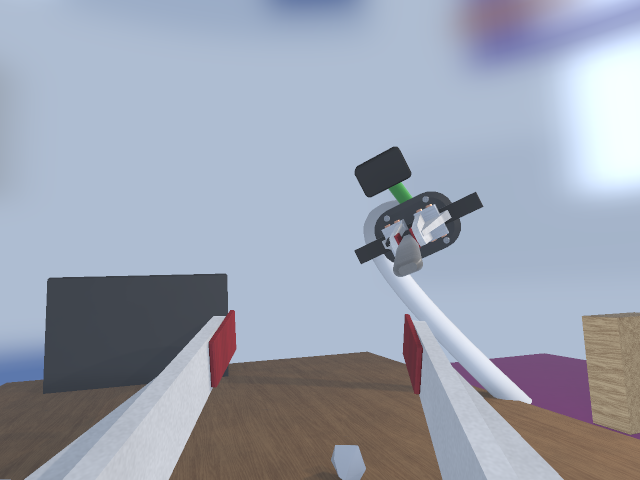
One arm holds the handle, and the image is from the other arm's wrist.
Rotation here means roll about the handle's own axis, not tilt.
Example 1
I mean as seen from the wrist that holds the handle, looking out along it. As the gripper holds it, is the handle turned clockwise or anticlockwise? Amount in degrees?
anticlockwise, 4 degrees
